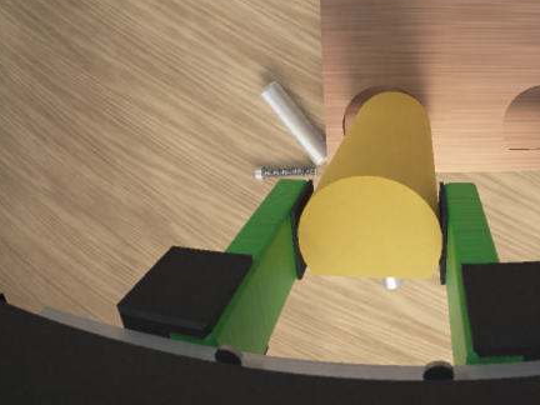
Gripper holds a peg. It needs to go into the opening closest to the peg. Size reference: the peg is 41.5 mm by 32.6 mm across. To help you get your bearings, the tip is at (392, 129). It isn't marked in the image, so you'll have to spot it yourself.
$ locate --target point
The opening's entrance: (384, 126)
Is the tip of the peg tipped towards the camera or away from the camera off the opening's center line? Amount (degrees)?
away, 2.4°
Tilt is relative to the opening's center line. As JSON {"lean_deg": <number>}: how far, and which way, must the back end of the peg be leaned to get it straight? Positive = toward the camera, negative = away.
{"lean_deg": -2.4}
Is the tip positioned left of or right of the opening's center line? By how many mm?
right, 5 mm
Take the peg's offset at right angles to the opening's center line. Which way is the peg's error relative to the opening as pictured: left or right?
Right
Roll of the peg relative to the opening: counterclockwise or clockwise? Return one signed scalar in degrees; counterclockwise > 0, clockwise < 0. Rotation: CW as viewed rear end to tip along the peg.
-0.9
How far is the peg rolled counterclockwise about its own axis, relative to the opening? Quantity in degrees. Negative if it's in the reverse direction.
-0.9
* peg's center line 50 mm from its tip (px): (386, 158)
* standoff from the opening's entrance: 1 mm
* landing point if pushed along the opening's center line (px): (392, 128)
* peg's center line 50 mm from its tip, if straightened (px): (386, 163)
